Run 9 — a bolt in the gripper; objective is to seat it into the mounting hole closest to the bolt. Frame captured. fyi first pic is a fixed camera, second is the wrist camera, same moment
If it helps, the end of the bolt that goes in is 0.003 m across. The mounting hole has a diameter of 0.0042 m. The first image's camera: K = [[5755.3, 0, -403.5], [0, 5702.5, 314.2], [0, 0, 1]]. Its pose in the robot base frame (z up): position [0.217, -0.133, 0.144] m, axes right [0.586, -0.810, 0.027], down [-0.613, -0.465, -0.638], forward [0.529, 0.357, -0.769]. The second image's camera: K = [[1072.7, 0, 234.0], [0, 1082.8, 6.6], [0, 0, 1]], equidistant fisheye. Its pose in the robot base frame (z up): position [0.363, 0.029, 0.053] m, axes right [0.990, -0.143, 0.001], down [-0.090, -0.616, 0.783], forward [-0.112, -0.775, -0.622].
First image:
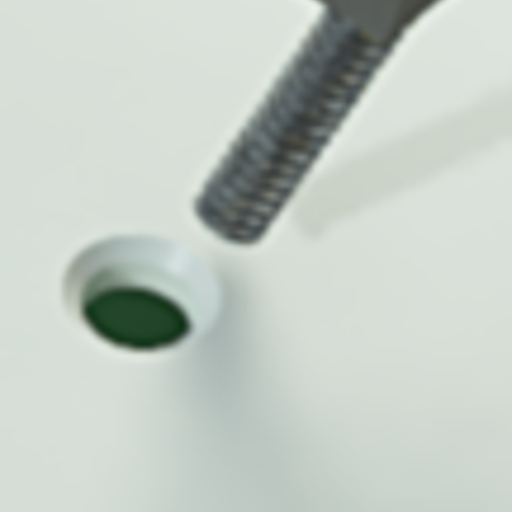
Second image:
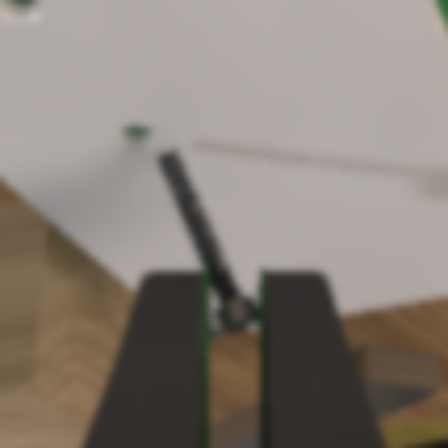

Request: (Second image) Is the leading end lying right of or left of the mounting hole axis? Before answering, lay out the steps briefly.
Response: Leading end at [167, 154], mounting hole at [136, 138]
Gap along the axis ≈ 1.6 mm
Pushed straight in, it lands at [167, 141]
Its miss has a component of 31.0 px right
Scale that way ≈ 8.56 px/mm
Offset = 31.0 / 8.56 = 3.6 mm
=> Right

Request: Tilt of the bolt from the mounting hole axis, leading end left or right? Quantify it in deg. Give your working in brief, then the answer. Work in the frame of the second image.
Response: Leading end at [167, 154]
20 mm back along its center line: [235, 310]
If it were straight, that would be at [161, 315]
The difference has a component of 75.7 px right
At about 9.22 px/mm, that's 75.7 / 9.22 = 8.2 mm
Its rear end leans asin(8.2 / 20) = 24° that way, so its leading end points left
=> 24 degrees left

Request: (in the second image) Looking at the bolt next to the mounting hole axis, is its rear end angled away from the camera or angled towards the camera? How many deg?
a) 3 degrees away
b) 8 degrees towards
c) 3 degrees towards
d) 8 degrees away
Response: d
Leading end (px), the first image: [225, 221]
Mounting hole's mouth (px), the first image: [140, 293]
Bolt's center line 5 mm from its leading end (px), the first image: [295, 121]
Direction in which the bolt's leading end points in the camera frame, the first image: [-0.42, 0.70, 0.58]
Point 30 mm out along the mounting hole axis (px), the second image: [123, 386]
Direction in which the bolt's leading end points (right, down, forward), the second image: [-0.40, -0.81, 0.43]
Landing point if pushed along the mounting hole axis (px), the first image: [220, 250]
